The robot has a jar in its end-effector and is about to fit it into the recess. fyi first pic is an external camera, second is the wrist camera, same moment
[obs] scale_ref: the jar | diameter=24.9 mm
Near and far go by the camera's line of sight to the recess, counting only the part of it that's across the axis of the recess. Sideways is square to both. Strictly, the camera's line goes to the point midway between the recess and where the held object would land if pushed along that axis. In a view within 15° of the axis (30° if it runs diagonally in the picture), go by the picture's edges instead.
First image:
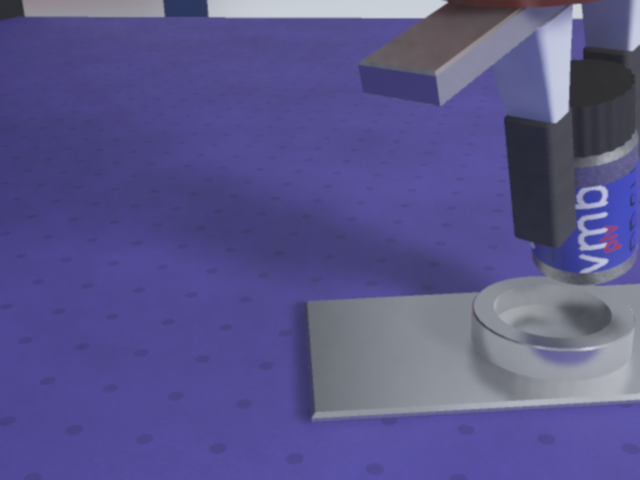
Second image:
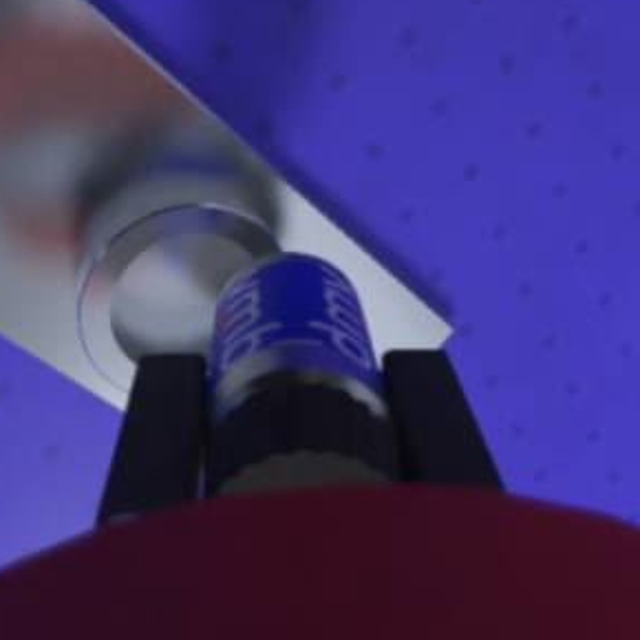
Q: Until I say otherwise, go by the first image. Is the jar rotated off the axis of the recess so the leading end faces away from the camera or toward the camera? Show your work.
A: If it were straight, the jar would be seen about 67° from end-on
It's seen about 52° from end-on
Its tail end leans 67 - 52 = 15° toward the camera, so its leading end points away from the camera
Answer: Away
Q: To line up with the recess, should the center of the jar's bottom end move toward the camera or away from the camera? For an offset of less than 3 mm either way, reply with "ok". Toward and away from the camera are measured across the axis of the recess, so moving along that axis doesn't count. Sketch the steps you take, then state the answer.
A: The first image: leading end at [583, 259], recess at [551, 309]
The second image: leading end at [288, 313], recess at [190, 306]
Let g be the gap along the axis, d the offset away from the first image's camera, and s the offset to the right in the first image
s ≈ 6.3 mm
In the first image it looks 13.2 mm out along the axis: 0.89 g + 0.45 d - 0.01 s = 13.2
In the second image it looks 14.9 mm across the axis (right is positive): 0.99 d + 0.14 s = 14.9
Solving: g = 7.7 mm, d = 14.2 mm
Answer: Toward
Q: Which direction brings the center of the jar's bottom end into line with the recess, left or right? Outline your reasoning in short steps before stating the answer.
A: Leading end at [583, 259], recess at [551, 309]
Gap along the axis ≈ 7.7 mm
Pushed straight in, it lands at [581, 286]
Its miss has a component of 26.9 px right
Scale that way ≈ 4.25 px/mm
Offset = 26.9 / 4.25 = 6.3 mm
Answer: Left
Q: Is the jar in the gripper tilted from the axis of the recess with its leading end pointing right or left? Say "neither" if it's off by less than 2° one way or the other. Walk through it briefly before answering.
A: Leading end at [583, 259]
30 mm back along its center line: [580, 154]
If it were straight, that would be at [594, 142]
The difference has a component of 14.0 px left
At about 4.52 px/mm, that's 14.0 / 4.52 = 3.1 mm
Its tail end leans asin(3.1 / 30) = 6° that way, so its leading end points right
Answer: Right
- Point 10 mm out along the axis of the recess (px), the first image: [555, 271]
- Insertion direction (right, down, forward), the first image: [0.03, 0.93, 0.38]
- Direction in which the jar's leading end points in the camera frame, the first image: [0.20, 0.81, 0.55]
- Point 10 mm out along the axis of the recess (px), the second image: [201, 336]
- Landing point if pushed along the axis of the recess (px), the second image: [275, 293]
